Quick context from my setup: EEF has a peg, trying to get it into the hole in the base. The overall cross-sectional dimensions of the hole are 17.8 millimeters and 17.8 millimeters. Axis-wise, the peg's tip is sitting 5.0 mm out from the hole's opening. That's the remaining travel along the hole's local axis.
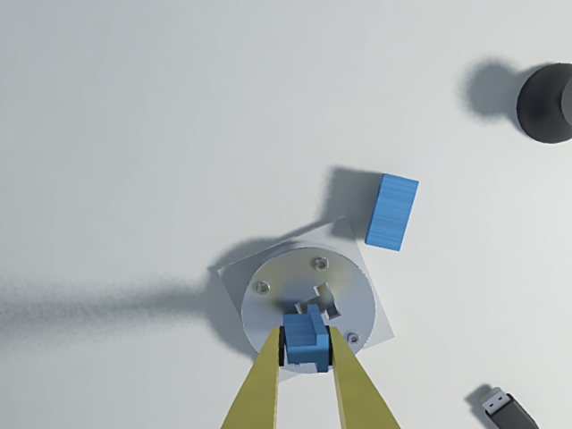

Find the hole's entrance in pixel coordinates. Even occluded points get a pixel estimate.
[316, 305]
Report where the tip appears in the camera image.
[299, 321]
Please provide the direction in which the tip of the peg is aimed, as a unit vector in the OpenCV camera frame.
[-0.06, -0.18, 0.98]
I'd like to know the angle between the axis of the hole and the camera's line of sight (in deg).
22 degrees
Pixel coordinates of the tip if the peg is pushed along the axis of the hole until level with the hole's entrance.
[299, 316]
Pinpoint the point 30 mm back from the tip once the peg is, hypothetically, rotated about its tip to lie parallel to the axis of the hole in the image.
[302, 349]
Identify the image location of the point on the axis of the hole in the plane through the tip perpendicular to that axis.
[317, 309]
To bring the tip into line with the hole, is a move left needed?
no
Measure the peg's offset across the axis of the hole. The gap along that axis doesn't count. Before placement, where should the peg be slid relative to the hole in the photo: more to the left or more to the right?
It should be slid more to the right.
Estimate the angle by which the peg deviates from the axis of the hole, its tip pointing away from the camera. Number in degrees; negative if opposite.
1
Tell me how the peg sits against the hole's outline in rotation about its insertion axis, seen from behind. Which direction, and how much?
Clockwise, 22 degrees
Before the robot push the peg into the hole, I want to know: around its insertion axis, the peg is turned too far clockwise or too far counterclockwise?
Too far clockwise
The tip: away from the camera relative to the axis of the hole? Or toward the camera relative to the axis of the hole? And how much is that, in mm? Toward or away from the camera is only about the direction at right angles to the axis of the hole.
away, 4.7 mm
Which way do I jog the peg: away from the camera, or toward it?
toward
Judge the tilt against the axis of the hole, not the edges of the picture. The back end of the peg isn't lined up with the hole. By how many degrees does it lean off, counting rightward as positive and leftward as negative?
+3°
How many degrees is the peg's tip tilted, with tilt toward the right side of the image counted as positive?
-3°
